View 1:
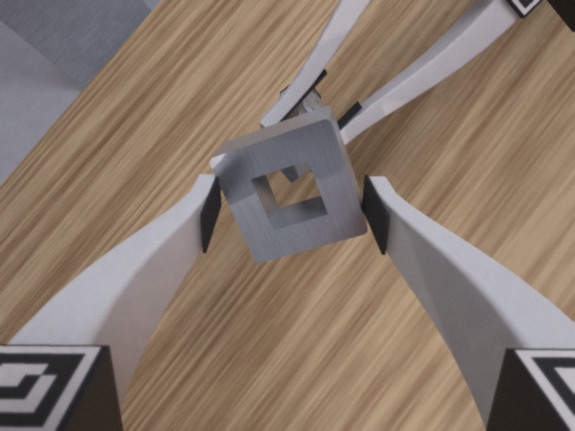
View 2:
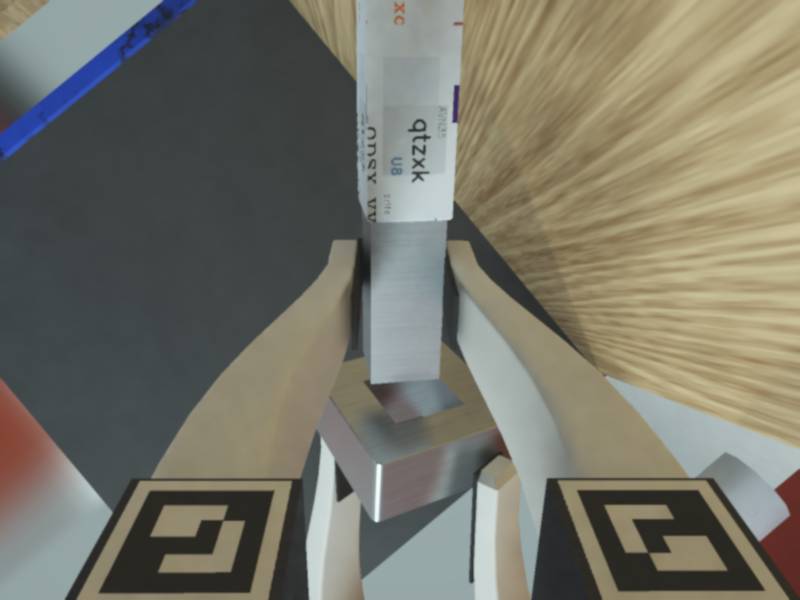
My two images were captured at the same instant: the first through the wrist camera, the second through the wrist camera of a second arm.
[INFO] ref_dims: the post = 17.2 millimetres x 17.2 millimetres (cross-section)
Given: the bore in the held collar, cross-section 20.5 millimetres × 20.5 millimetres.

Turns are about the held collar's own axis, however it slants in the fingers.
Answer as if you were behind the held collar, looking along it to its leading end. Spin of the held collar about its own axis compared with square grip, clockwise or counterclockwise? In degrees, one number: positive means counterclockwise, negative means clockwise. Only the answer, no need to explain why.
22
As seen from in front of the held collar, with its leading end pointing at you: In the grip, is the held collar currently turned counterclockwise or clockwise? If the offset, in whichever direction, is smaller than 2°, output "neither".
clockwise
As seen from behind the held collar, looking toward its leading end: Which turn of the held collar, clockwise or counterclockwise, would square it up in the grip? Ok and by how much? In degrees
22° clockwise
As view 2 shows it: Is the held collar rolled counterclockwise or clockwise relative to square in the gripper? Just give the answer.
clockwise
